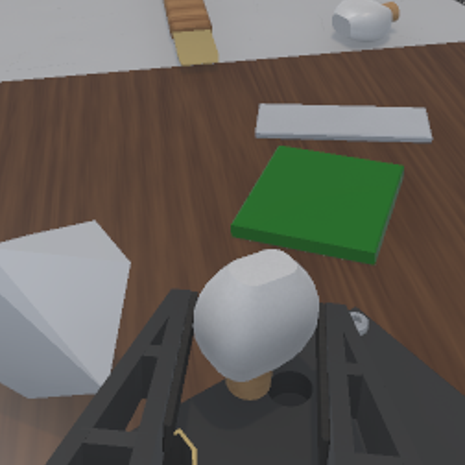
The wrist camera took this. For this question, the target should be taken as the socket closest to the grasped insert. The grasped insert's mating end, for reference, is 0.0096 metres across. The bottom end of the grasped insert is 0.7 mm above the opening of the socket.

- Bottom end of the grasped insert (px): x=248, y=383
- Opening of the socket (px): x=290, y=388
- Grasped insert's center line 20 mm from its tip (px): x=257, y=310
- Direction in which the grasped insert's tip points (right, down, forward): [-0.10, 0.91, 0.41]
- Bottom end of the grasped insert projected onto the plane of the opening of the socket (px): x=248, y=386

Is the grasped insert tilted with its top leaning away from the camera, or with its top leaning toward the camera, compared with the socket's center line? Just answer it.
Away

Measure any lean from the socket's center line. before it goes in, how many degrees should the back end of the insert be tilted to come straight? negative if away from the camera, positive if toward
+2°

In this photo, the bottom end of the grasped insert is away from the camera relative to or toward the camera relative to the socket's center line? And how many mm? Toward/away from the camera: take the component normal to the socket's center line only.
1 mm away
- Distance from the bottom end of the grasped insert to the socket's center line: 9 mm
